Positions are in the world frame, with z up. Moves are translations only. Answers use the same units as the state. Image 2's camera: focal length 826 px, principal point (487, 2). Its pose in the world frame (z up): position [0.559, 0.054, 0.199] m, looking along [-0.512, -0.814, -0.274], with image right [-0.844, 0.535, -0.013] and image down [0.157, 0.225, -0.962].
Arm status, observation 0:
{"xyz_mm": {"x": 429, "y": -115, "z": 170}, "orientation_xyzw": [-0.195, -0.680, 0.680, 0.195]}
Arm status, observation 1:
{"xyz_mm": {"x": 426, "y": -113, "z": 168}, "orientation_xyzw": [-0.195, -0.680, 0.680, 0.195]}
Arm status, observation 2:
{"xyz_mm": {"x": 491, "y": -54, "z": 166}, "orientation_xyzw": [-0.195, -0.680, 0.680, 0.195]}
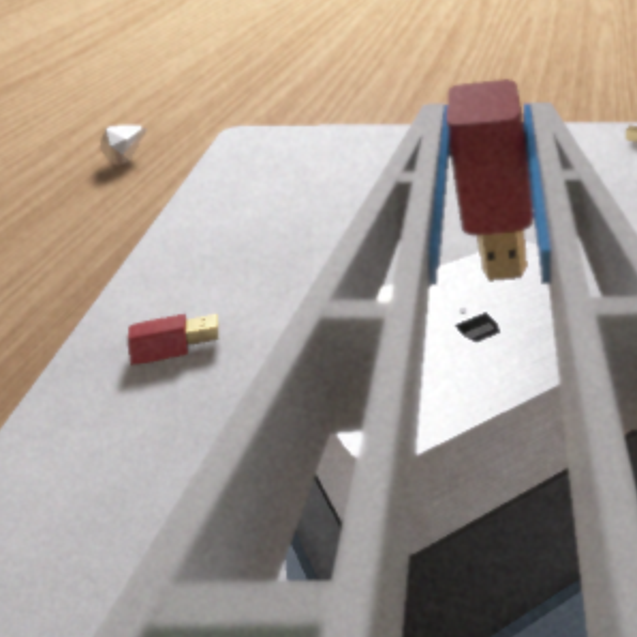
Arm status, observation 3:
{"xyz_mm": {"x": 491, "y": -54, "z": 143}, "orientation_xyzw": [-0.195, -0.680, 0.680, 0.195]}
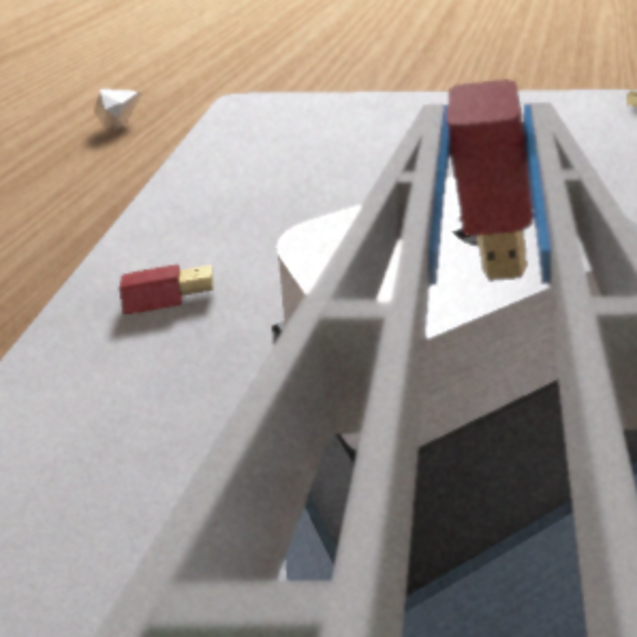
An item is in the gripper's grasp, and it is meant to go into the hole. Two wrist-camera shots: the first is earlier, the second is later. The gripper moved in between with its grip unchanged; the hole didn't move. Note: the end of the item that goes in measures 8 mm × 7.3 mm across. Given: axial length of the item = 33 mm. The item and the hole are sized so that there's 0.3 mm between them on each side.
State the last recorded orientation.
[-0.195, -0.680, 0.680, 0.195]

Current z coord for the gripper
143

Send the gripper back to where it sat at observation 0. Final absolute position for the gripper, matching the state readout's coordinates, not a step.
{"x": 429, "y": -115, "z": 170}
